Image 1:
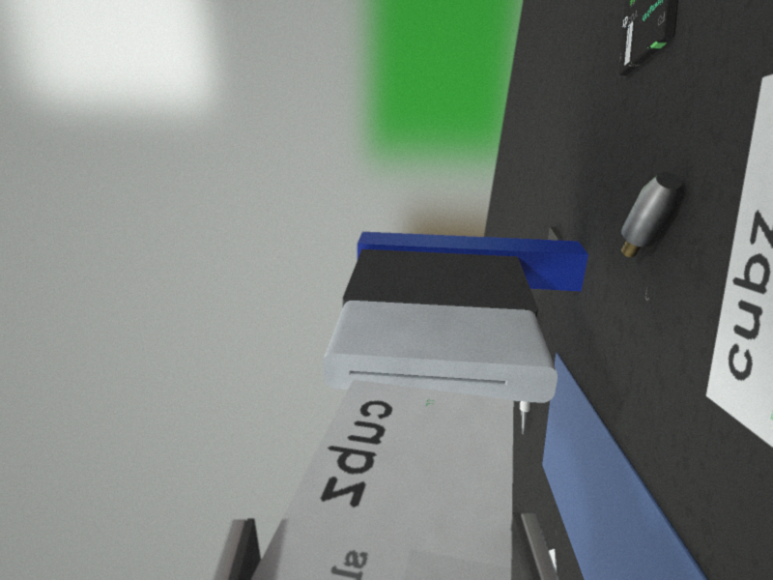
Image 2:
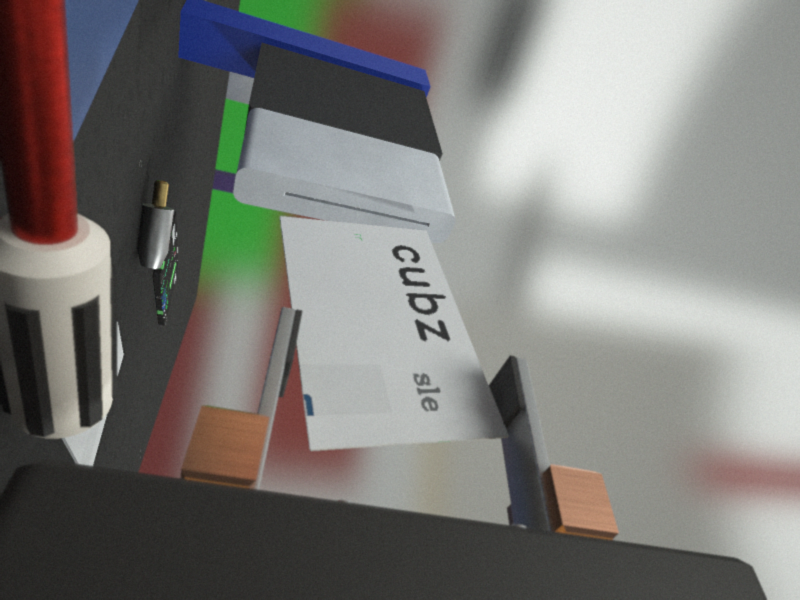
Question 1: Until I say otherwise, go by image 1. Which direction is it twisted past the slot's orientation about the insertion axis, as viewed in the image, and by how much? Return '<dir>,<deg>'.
counterclockwise,2

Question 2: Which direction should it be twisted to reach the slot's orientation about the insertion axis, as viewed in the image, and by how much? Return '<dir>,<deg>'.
clockwise,2

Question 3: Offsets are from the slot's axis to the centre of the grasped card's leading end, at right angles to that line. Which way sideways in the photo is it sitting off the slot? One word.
right

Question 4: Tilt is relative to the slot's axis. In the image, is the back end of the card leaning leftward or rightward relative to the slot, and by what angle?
Leftward, 8°

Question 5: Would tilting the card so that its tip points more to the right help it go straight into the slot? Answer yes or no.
no
